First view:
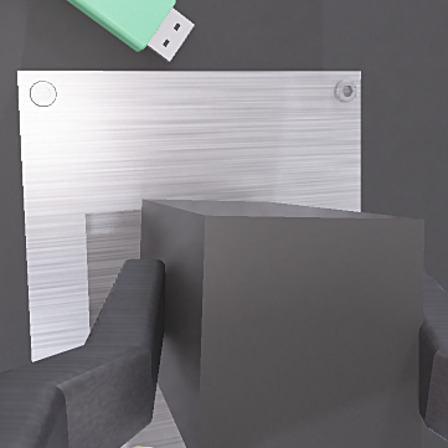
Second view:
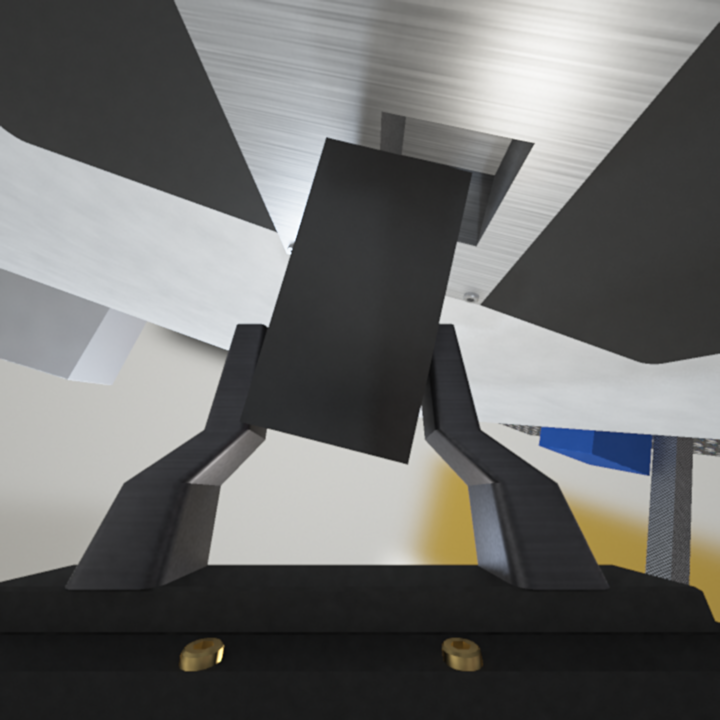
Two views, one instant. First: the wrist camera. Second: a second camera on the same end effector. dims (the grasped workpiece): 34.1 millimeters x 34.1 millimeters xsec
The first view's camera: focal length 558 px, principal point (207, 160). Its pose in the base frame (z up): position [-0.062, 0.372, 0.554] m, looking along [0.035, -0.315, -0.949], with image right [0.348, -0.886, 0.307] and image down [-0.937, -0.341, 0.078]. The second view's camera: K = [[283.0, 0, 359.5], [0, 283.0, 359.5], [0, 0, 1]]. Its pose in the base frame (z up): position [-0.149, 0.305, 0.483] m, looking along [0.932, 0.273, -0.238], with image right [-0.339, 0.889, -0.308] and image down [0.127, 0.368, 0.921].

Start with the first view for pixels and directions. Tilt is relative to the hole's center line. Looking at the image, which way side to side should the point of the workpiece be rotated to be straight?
Left

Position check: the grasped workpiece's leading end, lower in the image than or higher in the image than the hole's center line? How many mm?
higher, 2.4 mm

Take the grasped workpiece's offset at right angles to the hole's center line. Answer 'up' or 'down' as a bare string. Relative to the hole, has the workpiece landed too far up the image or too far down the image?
up

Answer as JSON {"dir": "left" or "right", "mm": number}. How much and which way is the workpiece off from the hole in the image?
{"dir": "right", "mm": 12.0}

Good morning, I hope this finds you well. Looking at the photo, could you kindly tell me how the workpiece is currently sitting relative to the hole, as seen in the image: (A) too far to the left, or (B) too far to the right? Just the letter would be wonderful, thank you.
B

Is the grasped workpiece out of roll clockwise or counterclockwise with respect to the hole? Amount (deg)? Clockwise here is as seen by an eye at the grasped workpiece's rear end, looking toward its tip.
clockwise, 4.9°

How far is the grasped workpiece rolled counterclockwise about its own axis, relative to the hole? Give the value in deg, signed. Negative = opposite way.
-4.9

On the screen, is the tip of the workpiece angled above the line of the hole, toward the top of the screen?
No

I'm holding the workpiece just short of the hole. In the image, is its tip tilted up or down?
Down

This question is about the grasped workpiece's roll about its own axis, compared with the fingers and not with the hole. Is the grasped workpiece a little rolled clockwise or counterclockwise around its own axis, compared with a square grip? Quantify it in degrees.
clockwise, 1.3°
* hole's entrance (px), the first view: (155, 273)
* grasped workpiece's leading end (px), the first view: (206, 267)
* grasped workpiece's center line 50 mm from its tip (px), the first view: (278, 312)
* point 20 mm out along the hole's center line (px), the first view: (174, 297)
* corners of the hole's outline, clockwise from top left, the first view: (85, 213), (216, 203), (218, 328), (90, 347)
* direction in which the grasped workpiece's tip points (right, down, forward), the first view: [-0.24, 0.03, 0.97]
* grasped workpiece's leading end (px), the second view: (389, 205)
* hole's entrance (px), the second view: (437, 191)
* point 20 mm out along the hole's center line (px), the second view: (419, 251)
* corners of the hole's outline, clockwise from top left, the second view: (381, 111), (535, 142), (476, 246), (377, 221)
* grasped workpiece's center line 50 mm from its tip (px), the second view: (345, 374)
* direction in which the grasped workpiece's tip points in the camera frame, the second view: [0.24, -0.96, 0.13]
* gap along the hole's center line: 6.2 mm
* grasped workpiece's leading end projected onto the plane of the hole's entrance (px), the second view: (395, 188)
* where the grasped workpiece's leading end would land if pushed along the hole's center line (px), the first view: (199, 261)

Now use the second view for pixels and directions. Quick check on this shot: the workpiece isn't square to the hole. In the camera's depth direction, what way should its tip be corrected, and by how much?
Away from the camera, 6.1°
